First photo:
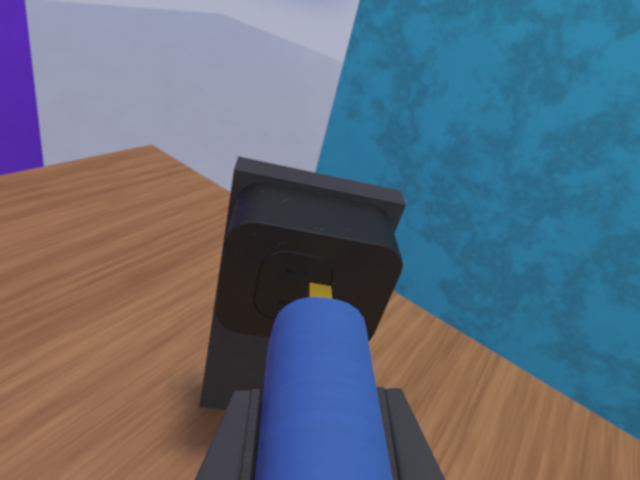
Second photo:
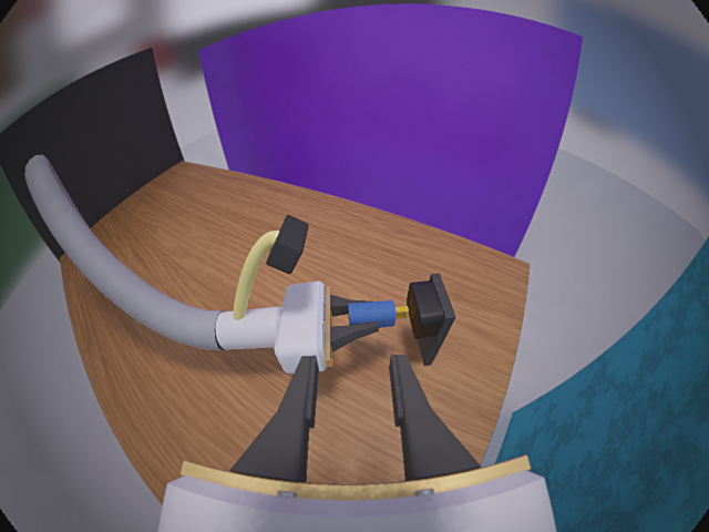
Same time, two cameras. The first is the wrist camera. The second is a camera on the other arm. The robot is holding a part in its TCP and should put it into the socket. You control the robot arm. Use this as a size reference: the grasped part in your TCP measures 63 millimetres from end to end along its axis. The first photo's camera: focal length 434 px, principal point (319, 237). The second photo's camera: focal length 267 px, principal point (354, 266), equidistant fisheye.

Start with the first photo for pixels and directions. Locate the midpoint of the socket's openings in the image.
(292, 288)
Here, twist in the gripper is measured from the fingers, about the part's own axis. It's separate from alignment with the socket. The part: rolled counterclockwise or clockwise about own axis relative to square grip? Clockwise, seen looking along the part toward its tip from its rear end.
clockwise
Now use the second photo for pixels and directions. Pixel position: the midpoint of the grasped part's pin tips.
(407, 312)
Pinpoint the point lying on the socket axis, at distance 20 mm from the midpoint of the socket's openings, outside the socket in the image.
(394, 309)
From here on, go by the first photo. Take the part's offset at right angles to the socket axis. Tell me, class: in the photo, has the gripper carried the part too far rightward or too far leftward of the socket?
It has carried it too far rightward.
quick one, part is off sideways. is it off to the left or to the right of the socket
to the right
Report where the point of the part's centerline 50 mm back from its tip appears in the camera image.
(319, 465)
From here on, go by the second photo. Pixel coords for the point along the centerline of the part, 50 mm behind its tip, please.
(361, 316)
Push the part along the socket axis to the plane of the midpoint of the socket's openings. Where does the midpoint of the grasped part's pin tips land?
(413, 311)
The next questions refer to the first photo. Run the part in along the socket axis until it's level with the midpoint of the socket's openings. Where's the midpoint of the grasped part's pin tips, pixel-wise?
(314, 286)
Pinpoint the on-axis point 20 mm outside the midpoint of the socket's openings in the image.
(290, 336)
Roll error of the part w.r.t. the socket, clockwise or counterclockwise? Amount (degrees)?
0°
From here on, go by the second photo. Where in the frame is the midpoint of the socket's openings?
(412, 307)
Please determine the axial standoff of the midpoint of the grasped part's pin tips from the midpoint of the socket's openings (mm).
7 mm
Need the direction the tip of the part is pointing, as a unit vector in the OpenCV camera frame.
[1.00, -0.06, 0.06]
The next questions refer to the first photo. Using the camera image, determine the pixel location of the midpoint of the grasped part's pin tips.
(314, 302)
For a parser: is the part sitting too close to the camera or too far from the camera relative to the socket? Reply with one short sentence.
It is too close to the camera.
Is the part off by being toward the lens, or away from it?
Toward the lens, 1 mm.
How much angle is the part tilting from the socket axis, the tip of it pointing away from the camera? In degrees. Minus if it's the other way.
2
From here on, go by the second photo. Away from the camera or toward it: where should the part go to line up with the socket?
Away from it
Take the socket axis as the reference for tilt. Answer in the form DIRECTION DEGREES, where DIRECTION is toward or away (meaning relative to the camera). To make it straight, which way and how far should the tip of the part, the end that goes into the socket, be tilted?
toward 2
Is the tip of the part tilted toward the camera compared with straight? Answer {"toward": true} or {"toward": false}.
{"toward": false}
